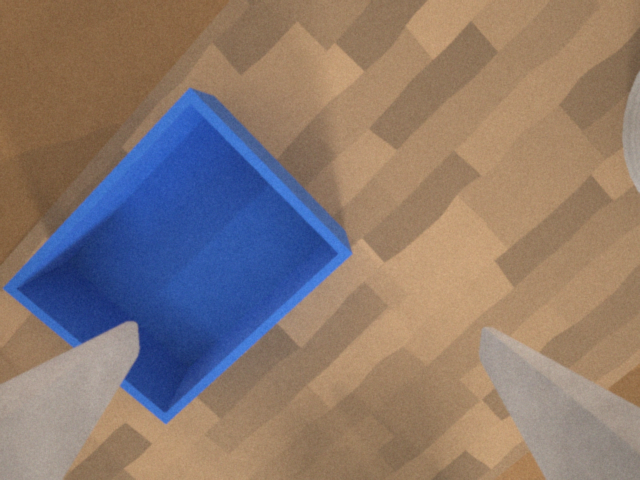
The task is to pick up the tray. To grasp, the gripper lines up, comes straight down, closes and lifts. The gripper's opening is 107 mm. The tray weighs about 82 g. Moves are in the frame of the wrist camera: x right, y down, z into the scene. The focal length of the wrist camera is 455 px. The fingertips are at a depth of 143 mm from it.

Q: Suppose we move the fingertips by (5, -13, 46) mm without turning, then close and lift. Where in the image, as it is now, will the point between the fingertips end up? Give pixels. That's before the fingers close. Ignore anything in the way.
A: (325, 282)

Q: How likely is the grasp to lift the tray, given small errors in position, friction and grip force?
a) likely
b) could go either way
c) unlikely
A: b

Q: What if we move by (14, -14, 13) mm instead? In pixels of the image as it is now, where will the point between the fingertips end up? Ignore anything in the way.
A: (351, 290)

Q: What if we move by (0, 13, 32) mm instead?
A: (312, 355)

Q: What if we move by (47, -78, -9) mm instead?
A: (469, 80)

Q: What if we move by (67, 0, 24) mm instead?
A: (494, 325)

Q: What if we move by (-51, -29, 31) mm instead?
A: (179, 246)

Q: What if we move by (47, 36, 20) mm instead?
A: (444, 429)

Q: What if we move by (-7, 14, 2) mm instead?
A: (289, 383)

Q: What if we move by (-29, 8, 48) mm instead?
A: (243, 334)
